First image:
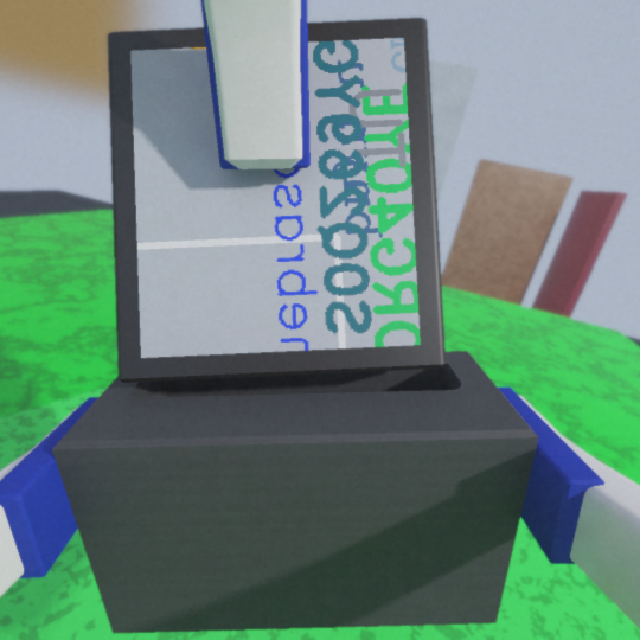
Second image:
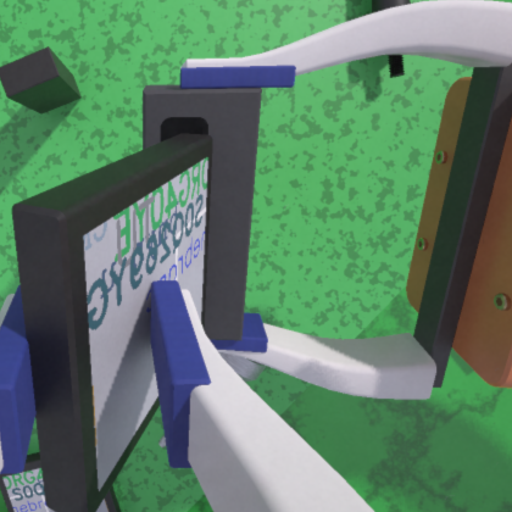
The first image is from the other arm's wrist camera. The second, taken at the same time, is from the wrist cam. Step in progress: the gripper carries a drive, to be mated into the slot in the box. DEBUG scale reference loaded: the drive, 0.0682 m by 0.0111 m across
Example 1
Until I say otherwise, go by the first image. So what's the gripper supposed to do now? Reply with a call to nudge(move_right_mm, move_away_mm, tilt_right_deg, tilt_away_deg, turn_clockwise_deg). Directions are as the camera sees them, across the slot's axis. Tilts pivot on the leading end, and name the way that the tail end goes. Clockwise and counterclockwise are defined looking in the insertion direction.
nudge(3.0, 3.2, 0, -24, 0)
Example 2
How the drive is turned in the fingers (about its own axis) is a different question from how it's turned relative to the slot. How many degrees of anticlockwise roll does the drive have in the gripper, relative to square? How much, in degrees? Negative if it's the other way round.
0.5
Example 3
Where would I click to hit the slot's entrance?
(297, 377)
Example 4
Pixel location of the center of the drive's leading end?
(283, 373)
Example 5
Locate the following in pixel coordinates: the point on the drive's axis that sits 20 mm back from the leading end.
(279, 282)
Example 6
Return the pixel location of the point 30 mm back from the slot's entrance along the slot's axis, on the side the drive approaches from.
(291, 244)
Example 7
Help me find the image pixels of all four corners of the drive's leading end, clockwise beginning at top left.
(121, 382), (140, 379), (430, 365), (443, 368)
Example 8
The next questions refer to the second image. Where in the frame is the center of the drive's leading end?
(192, 239)
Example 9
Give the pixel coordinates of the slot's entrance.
(181, 228)
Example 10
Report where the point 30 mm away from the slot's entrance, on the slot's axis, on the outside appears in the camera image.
(188, 268)
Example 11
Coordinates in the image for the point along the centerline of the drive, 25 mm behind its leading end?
(161, 271)
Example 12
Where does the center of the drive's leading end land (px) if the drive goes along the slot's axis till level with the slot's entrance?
(191, 235)
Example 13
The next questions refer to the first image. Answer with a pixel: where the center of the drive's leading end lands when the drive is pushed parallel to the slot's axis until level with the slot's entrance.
(284, 384)
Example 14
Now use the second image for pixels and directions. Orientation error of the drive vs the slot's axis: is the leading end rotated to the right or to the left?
right
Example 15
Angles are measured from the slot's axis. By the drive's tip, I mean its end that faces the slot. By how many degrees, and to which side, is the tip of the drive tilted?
24.2° to the right
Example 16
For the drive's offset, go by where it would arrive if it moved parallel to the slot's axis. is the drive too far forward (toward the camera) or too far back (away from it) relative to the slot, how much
too far back, 3 mm
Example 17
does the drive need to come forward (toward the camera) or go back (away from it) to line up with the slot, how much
forward, 3 mm
